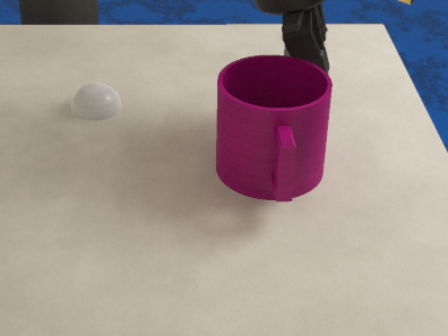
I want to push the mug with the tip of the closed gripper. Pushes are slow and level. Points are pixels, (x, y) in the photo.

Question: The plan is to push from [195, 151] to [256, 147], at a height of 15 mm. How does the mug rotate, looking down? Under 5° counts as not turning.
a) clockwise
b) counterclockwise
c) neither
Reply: a
